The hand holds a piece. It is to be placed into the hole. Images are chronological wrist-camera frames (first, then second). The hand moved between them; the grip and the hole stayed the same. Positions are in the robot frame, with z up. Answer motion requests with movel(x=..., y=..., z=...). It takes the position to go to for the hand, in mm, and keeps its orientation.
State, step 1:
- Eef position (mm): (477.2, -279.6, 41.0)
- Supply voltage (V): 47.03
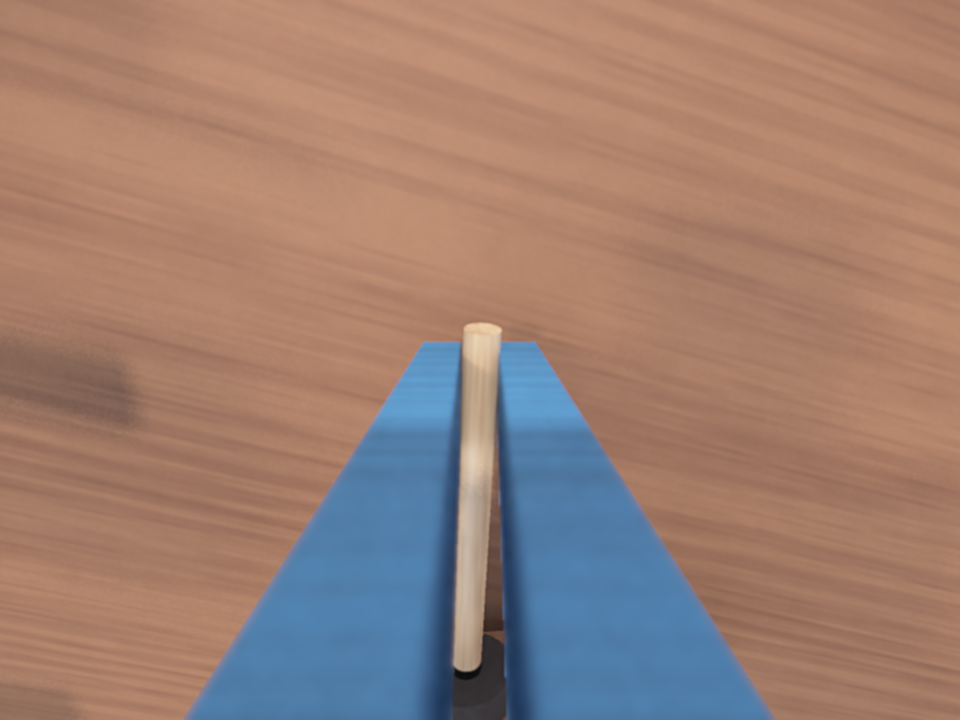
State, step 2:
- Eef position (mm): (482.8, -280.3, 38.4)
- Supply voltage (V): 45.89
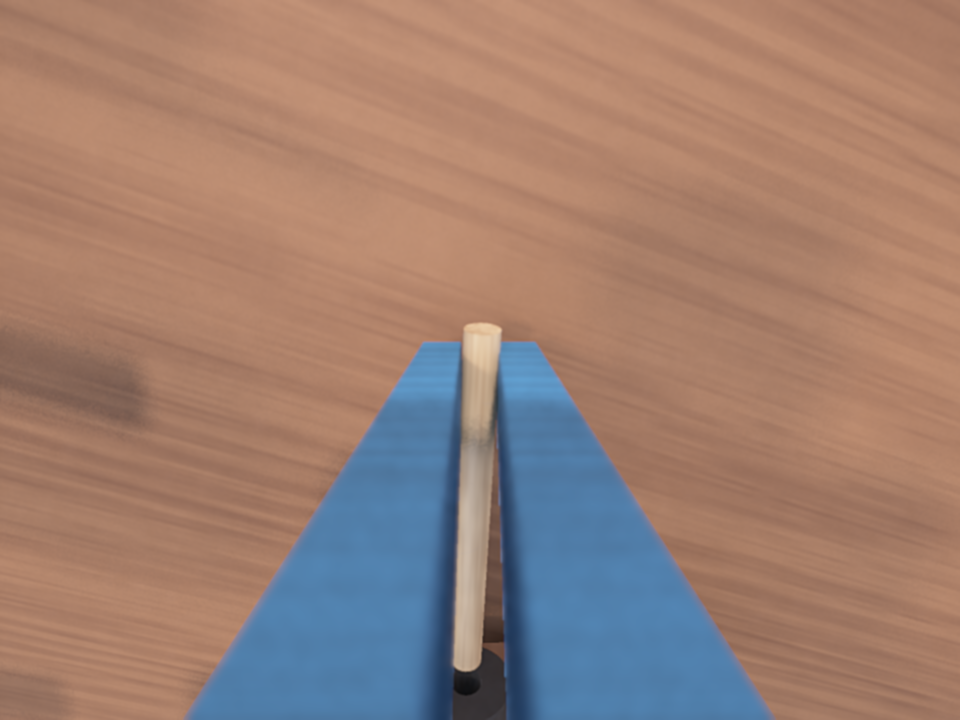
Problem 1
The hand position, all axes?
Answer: (482.8, -280.3, 38.4)

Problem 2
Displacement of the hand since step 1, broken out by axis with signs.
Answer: (5.6, -0.7, -2.6)
